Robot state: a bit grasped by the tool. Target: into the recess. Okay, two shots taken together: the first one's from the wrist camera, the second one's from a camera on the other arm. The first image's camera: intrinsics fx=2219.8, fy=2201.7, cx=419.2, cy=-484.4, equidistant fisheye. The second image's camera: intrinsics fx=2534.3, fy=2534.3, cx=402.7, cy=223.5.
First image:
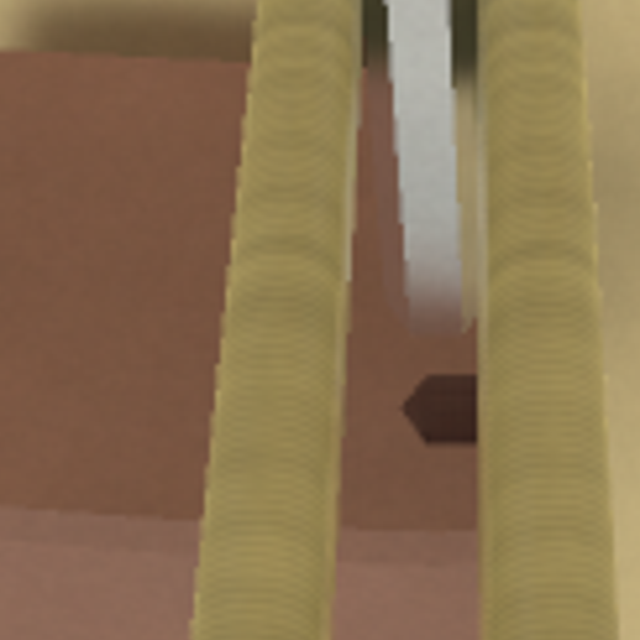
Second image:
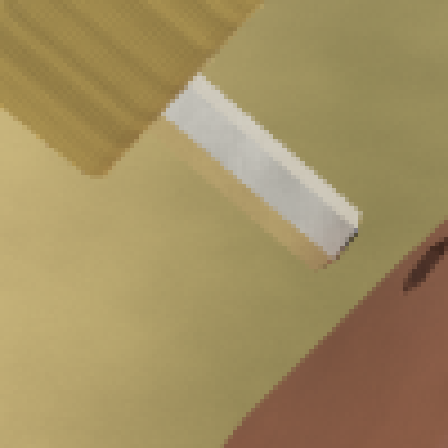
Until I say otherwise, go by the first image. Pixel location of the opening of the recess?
x=453, y=409

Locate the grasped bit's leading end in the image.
x=437, y=303

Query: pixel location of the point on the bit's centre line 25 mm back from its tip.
x=422, y=47

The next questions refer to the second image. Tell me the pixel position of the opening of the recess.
x=425, y=264

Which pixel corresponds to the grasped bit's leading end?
x=340, y=244

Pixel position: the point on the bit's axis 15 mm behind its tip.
x=218, y=140

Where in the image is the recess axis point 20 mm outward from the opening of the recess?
x=262, y=128

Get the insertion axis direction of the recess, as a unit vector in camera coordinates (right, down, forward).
[0.75, 0.63, 0.21]

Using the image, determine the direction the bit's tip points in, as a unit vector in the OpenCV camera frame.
[0.73, 0.63, 0.27]

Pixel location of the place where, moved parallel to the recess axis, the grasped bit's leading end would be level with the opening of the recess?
x=400, y=294

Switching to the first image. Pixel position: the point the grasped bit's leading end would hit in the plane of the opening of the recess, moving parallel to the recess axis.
x=435, y=371

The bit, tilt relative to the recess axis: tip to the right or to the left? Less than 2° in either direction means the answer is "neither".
right

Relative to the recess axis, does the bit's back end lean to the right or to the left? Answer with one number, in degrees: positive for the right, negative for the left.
-3

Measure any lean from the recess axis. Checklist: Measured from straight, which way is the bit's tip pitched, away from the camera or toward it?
The tip is pitched 3° away from the camera.

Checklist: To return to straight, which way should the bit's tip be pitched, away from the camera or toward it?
The tip should be pitched 3° toward the camera.

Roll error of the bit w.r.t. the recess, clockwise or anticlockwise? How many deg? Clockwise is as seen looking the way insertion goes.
anticlockwise, 1°

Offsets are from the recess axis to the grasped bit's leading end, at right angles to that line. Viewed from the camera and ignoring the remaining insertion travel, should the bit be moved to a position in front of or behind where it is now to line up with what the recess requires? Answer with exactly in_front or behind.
in_front

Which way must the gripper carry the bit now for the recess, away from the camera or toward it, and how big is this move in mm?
Toward the camera, 3 mm.
